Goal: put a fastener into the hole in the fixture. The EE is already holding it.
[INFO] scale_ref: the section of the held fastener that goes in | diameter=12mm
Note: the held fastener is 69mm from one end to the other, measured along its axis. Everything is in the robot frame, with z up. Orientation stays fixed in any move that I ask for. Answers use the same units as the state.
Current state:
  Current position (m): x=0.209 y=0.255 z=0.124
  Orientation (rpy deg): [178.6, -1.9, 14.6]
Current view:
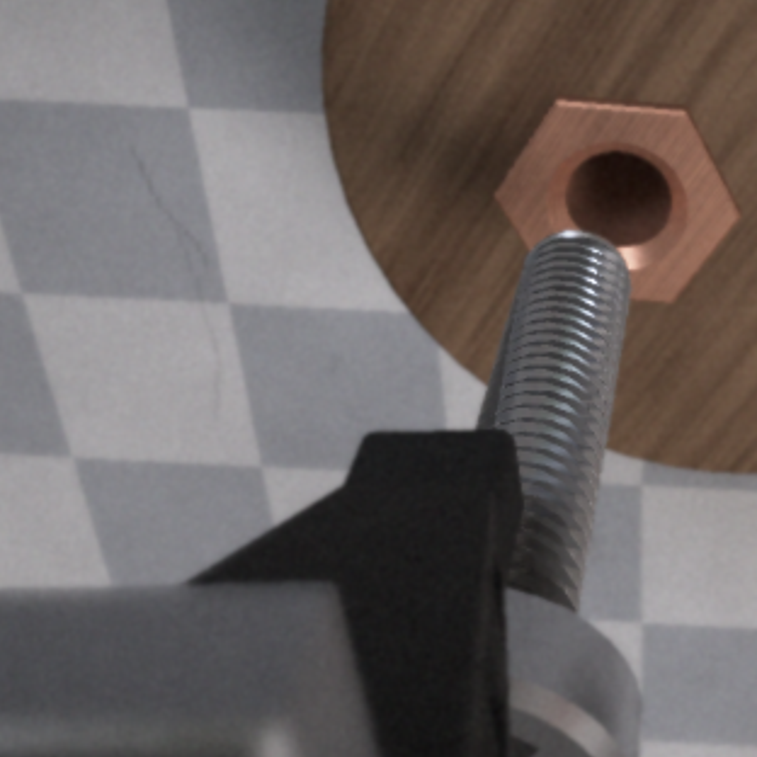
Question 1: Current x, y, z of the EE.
x=0.209 y=0.255 z=0.124
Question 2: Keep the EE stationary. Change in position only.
x=0.000 y=0.000 z=0.000
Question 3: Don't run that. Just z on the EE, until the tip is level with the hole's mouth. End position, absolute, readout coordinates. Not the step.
x=0.209 y=0.255 z=0.108
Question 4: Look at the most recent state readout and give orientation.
[178.6, -1.9, 14.6]
